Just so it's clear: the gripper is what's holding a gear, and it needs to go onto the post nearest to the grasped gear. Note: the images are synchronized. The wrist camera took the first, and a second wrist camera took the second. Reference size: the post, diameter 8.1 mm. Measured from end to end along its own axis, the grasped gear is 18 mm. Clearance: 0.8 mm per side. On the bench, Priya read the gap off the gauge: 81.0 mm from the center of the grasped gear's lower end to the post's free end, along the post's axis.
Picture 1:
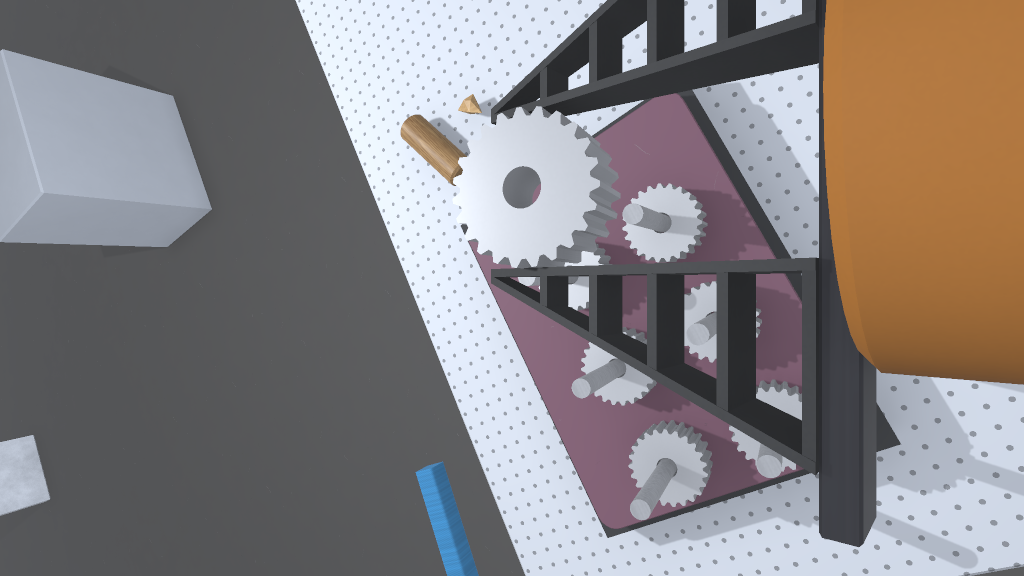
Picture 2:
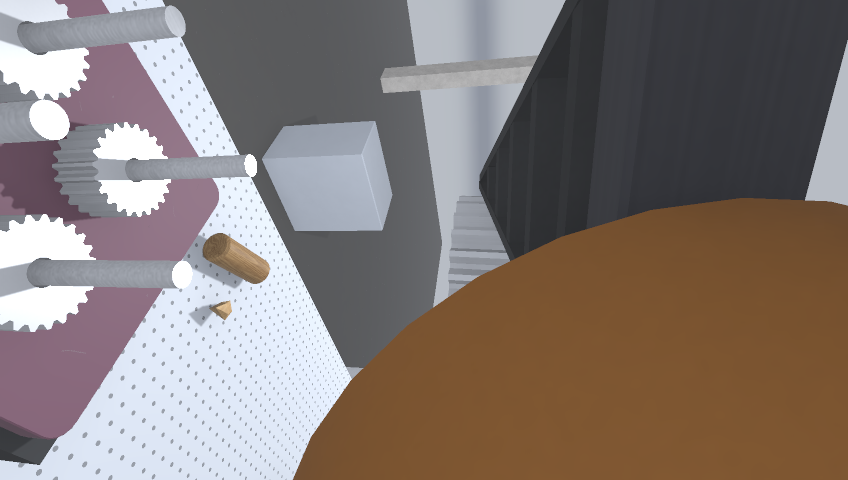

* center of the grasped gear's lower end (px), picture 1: [549, 198]
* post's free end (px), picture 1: [632, 213]
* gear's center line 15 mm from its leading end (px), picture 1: [526, 189]
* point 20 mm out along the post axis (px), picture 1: [618, 209]
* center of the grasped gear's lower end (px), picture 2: [458, 268]
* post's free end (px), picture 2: [182, 274]
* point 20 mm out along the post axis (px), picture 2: [244, 275]
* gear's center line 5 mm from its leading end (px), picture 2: [478, 269]
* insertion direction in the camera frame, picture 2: [-0.98, 0.00, 0.20]
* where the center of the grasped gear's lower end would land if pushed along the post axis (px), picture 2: [180, 265]
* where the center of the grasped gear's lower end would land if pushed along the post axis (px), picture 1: [632, 221]

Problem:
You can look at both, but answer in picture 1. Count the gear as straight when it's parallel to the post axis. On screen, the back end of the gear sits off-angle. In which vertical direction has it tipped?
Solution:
Up

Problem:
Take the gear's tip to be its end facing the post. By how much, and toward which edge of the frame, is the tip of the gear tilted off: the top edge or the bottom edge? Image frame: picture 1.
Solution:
2.4° toward the bottom edge

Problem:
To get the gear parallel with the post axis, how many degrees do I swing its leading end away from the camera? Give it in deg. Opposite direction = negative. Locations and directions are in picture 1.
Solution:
-1.0

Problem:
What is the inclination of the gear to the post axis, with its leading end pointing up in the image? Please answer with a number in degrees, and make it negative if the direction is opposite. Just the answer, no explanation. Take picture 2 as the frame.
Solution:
2.5

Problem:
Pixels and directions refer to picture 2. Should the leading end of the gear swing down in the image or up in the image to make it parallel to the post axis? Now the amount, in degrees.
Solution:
down, 2.5°
